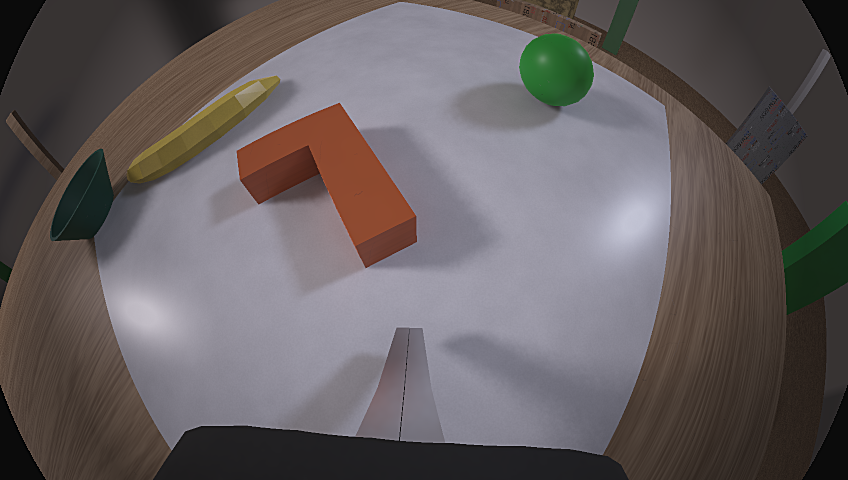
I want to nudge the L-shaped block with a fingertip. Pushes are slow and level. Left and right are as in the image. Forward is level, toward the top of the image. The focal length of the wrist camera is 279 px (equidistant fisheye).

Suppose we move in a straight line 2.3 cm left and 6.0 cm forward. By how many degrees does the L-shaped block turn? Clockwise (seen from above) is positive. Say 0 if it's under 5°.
-6
